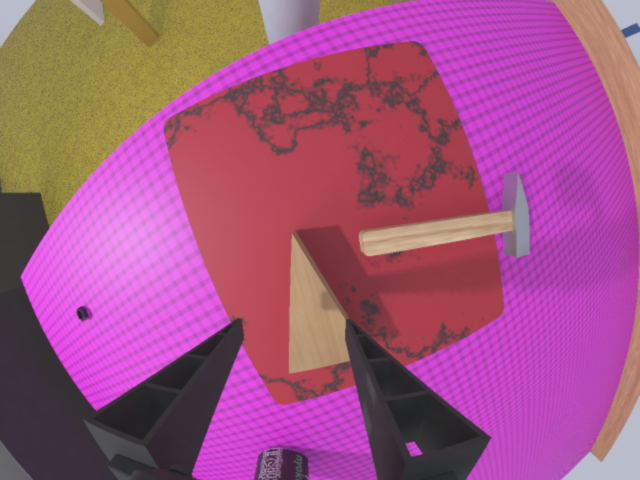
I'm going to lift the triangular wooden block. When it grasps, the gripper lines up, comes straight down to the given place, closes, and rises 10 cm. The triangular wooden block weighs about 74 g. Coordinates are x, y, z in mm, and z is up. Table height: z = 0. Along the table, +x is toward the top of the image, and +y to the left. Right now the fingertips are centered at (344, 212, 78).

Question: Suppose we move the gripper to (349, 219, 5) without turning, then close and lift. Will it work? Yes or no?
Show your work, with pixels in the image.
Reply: Open fingertips: (255, 284) and (325, 285)
Their height above the table: 5 mm
Way in: a finger hits the triangular wooden block at (330, 304).
Answer: No
